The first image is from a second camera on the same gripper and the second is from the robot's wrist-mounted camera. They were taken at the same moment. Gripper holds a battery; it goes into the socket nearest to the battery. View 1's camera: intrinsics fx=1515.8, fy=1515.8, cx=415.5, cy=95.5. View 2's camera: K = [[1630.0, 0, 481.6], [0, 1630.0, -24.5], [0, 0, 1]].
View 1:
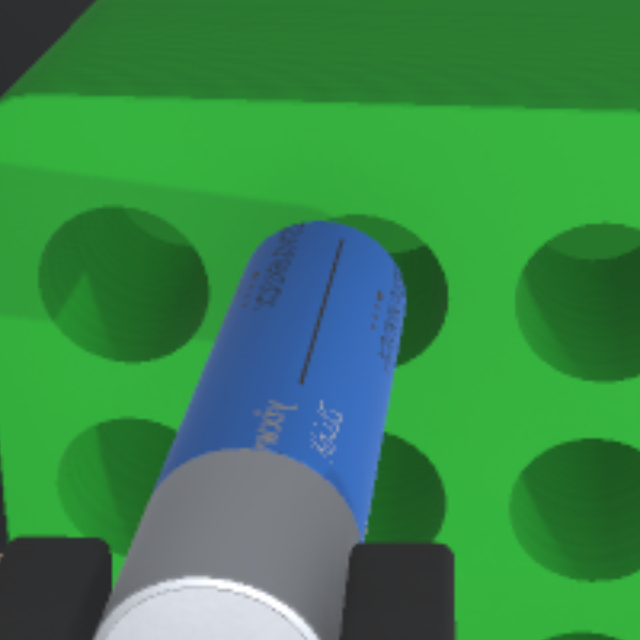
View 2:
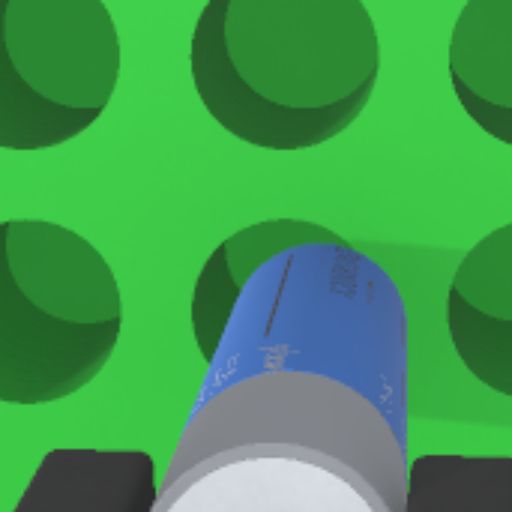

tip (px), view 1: [323, 295]
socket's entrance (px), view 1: [360, 295]
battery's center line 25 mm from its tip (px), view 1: [293, 399]
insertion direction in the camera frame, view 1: [0.08, -0.34, 0.94]
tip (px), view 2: [319, 329]
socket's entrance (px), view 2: [285, 310]
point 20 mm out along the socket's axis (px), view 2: [271, 358]
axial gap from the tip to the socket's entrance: 0.32 cm
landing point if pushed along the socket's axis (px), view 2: [321, 321]
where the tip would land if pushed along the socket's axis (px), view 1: [326, 284]
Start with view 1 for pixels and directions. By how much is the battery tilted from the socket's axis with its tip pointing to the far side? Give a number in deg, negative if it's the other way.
0
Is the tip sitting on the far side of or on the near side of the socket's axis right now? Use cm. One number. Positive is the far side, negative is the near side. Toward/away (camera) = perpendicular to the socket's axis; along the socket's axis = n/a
-0.03
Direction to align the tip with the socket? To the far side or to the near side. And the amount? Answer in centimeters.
0.03 cm to the far side
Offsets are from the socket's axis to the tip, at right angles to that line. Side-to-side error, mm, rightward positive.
-4.6 mm
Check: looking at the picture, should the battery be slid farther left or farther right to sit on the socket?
Farther right
